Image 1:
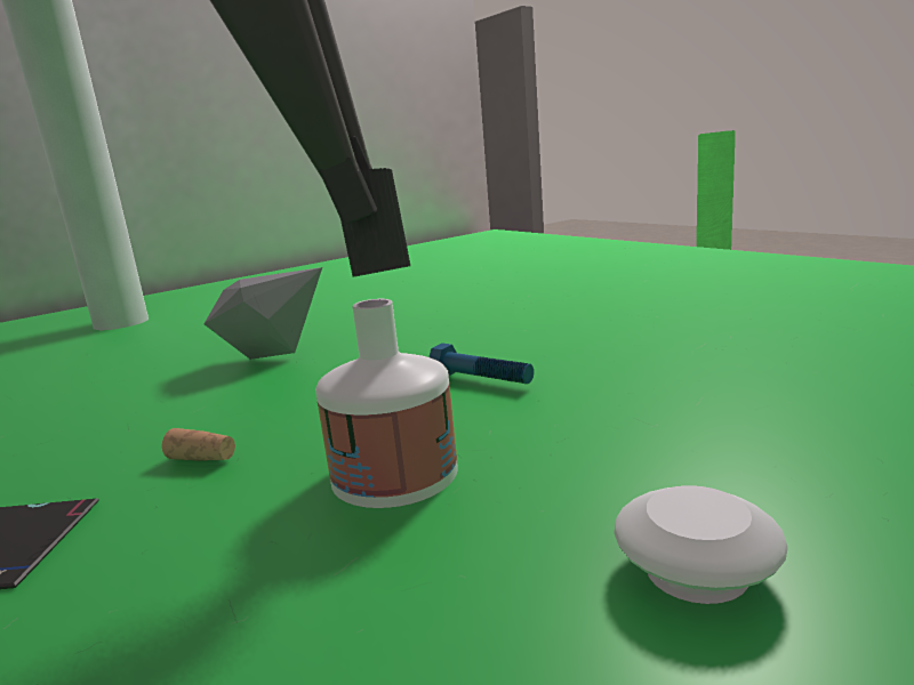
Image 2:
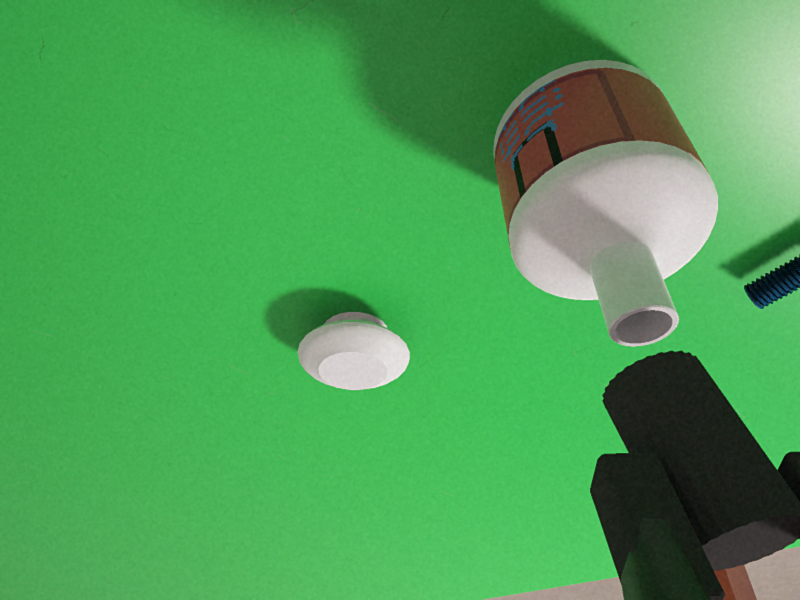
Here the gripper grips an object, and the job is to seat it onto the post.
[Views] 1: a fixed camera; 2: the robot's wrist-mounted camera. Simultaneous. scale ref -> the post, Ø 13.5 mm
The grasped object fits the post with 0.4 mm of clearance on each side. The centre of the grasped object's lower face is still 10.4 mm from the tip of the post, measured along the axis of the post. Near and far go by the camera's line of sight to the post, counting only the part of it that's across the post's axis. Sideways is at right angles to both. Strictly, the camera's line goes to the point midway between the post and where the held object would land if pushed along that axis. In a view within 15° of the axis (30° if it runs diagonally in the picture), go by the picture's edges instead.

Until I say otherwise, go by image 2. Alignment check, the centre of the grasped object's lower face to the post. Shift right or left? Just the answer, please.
Right
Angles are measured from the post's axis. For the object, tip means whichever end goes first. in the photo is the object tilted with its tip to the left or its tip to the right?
left
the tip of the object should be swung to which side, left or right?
right
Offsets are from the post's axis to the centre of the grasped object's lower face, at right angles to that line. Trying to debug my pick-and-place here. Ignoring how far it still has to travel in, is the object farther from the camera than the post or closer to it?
Farther
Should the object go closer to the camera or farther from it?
Closer
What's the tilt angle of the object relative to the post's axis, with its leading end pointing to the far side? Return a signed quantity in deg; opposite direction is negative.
1
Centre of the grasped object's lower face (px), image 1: [381, 271]
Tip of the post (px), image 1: [372, 303]
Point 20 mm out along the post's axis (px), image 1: [364, 244]
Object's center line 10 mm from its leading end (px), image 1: [375, 241]
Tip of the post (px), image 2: [643, 327]
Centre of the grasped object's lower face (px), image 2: [650, 384]
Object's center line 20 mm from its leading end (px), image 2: [706, 476]
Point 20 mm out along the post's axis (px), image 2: [674, 416]
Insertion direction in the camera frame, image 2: [0.00, -0.76, 0.65]
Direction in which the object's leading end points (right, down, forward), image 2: [-0.17, -0.68, 0.71]
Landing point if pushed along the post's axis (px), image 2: [636, 340]
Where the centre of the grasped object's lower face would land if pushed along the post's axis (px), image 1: [385, 302]
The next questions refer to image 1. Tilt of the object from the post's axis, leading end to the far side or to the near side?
Near side
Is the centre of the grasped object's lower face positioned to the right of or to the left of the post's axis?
Right
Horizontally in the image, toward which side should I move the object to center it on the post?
The left.
